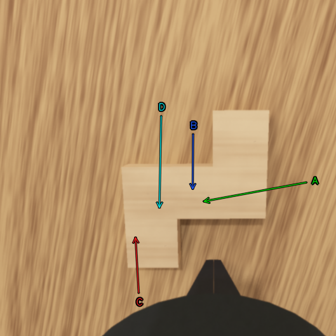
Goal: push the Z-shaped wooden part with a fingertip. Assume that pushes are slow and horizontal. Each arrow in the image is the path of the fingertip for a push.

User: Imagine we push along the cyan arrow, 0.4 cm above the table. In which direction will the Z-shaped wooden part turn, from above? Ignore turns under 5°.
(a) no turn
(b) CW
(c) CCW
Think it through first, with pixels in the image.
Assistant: The push goes from [161, 115] to [159, 207].
In the image, it goes mostly down.
The center of mass is at [195, 190].
The push's line passes left of the center of mass.
Pushing down, left of the center of mass, turns it counterclockwise.
Answer: c
